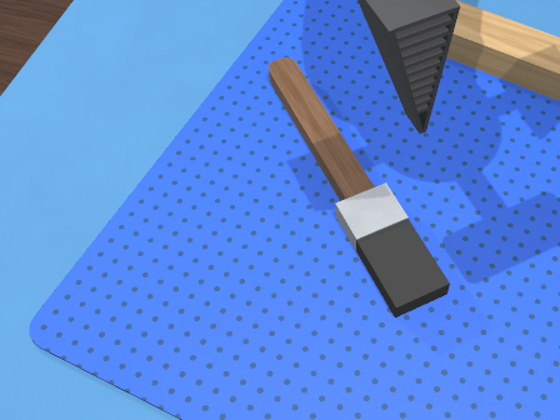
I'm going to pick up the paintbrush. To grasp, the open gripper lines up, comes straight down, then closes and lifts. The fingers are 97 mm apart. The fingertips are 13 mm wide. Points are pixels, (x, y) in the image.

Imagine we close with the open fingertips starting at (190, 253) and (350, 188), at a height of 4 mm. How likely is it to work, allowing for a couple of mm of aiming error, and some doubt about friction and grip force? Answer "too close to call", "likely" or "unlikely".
unlikely
